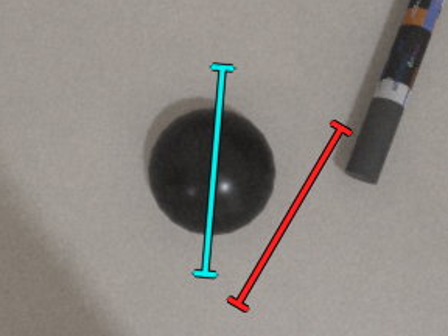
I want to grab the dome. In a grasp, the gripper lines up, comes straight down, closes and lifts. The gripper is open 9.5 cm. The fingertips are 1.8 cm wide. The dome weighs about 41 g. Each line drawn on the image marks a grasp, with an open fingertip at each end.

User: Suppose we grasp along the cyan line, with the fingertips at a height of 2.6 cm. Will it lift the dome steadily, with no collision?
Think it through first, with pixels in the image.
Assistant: Open fingertips: [205, 274] and [222, 67]
Way in: clear.
The fingers overlap it by 0.6 cm from their tips.
They meet a corner or a slope.
That's too steep for friction to hold.
Answer: No
